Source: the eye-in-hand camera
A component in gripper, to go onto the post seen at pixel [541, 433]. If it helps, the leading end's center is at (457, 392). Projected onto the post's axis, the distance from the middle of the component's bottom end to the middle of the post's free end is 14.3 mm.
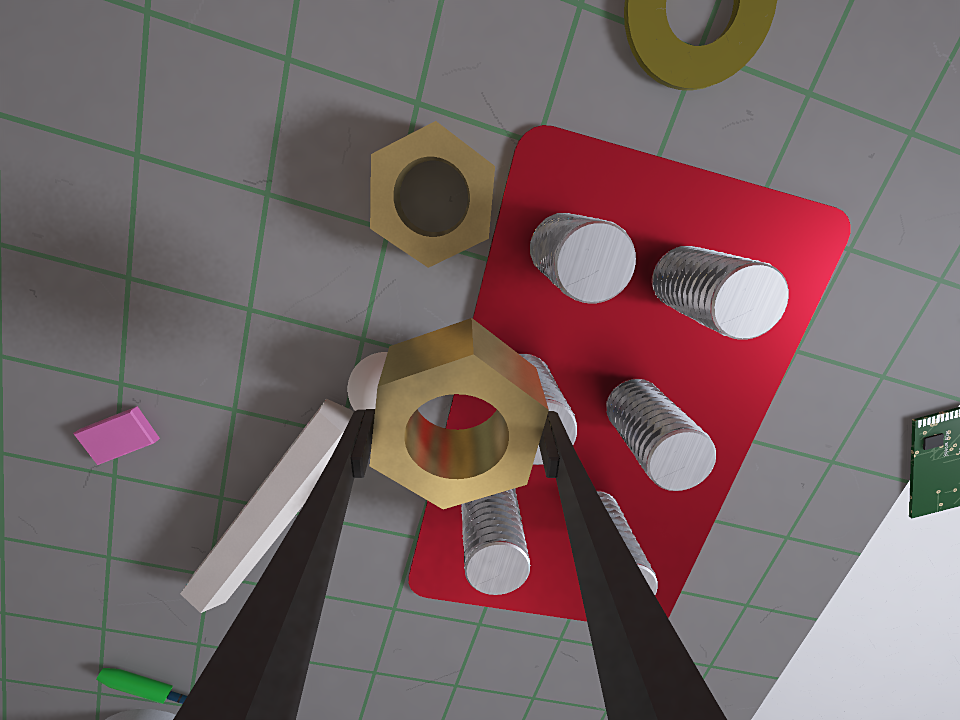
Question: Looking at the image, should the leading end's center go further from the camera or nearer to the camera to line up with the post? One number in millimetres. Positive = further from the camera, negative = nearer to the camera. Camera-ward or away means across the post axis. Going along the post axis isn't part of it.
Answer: 26
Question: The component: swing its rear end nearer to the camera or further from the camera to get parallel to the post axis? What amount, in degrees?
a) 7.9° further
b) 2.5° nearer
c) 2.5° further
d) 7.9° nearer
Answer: d
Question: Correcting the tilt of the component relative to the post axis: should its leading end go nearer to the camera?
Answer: No
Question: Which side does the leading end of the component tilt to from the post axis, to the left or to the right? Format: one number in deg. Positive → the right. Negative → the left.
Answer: 2.9
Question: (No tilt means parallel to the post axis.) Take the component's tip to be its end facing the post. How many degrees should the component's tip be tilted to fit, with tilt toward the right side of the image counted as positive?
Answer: -2.9°
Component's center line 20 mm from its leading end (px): (457, 437)
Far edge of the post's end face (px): (547, 463)
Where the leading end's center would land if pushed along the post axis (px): (456, 374)
